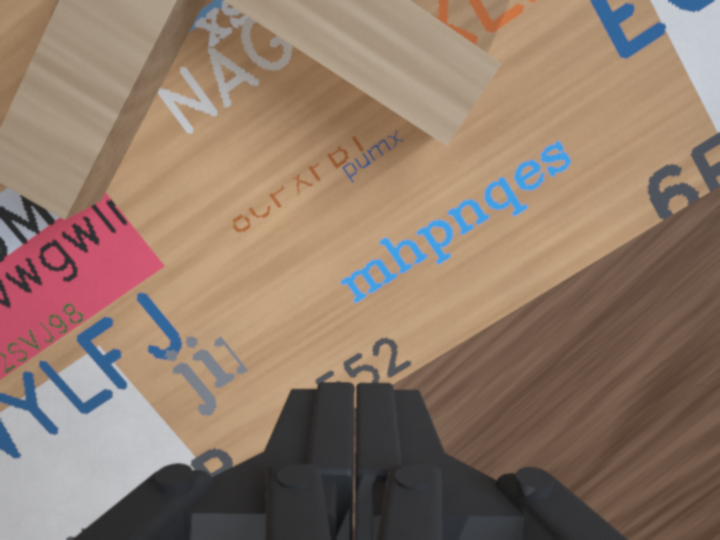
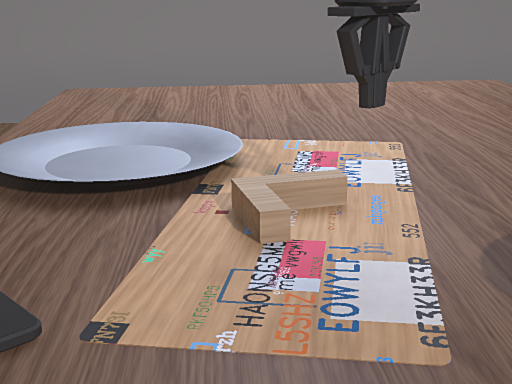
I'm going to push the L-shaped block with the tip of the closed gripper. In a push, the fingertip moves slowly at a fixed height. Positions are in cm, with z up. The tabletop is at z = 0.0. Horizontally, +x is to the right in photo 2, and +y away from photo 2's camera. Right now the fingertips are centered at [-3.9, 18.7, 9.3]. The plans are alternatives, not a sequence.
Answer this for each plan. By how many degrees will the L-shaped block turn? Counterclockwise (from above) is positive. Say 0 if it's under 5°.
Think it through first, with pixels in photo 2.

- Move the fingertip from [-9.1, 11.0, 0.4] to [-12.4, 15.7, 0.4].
Center of mass: [279, 199]
Path: [311, 252] to [264, 229]
Looking along the push, its line passes 3.9 cm left of the center of mass.
Pushing on the left turns it clockwise.
Answer: -15

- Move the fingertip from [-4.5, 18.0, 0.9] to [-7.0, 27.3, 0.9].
Center of mass: [279, 199]
Path: [362, 213] to [320, 180]
Looking along the push, its line passes 5.7 cm right of the center of mass.
Pushing on the right turns it counterclockwise.
Answer: 35
